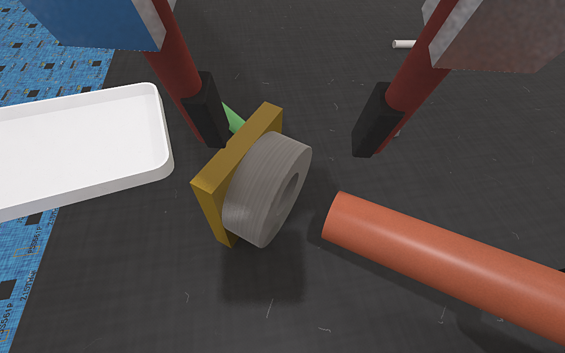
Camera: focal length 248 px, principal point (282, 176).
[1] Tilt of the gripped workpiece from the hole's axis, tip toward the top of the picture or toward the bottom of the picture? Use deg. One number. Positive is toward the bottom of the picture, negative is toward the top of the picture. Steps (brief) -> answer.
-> Tip at (331, 214)
50 mm back along its center line: (426, 253)
If it were straight, that would be at (420, 258)
The difference has a component of 7.0 px toward the top of the picture
At about 1.98 px/mm, that's 7.0 / 1.98 = 3.5 mm
Its back end leans asin(3.5 / 50) = 4° that way, so its tip points toward the bottom of the picture
Answer: 4

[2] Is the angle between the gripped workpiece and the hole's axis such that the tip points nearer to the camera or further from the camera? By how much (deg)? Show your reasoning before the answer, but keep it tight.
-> If it were straight, the gripped workpiece would be seen about 90° from end-on
It's seen about 83° from end-on
Its back end leans 90 - 83 = 7° nearer to the camera, so its tip points further from the camera
Answer: 7° further
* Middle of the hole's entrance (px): (287, 194)
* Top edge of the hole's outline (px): (298, 172)
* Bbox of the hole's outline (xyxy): [276, 172, 298, 215]
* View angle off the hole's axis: 79°
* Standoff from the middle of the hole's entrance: 28.3 mm
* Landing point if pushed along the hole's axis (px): (287, 192)
